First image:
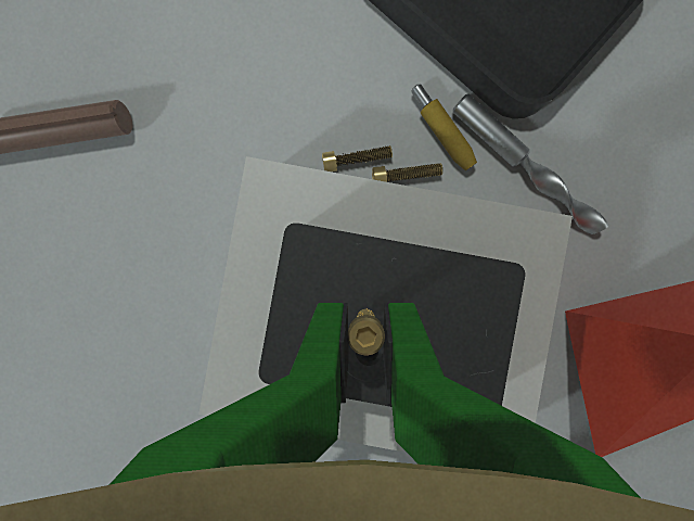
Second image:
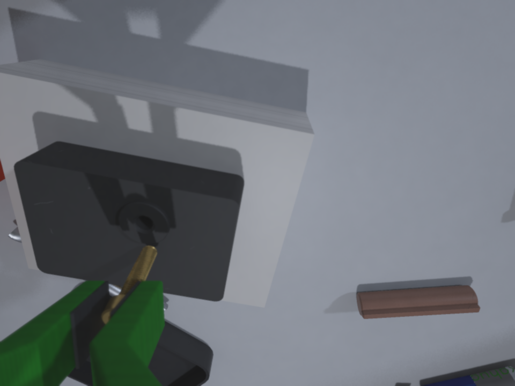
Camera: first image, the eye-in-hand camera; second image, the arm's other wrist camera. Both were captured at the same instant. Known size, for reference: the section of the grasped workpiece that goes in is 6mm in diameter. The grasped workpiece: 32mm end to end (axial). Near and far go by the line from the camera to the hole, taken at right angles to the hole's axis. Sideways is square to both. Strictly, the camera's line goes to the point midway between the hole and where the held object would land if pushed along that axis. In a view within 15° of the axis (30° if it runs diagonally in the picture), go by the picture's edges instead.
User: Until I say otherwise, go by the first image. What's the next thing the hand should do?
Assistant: Tilt the grasped workpiece's back end 3° right, pivoting on its leading end. Move the grasped workpiece 1.0 mm right and 11.7 mm down in the image. Then slide it straight in.
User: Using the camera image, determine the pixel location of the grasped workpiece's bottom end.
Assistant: x=365, y=317
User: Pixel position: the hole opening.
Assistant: x=368, y=352
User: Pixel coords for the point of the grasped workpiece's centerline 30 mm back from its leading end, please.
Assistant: x=365, y=335
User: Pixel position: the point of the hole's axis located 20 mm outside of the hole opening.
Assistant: x=372, y=368
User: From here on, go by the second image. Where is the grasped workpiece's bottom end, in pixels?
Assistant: x=149, y=251
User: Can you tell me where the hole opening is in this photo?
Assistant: x=143, y=224
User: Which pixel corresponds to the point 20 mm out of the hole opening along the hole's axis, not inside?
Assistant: x=120, y=260
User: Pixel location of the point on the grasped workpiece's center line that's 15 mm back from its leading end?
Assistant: x=136, y=278
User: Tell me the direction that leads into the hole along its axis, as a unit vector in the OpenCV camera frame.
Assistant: [0.05, -0.49, 0.87]
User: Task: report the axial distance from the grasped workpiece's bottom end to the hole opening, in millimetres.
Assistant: 1.6 mm
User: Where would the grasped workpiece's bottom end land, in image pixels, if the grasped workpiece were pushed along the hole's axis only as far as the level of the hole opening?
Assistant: x=151, y=248
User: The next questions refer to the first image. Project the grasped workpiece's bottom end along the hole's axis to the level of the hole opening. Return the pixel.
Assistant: x=365, y=317
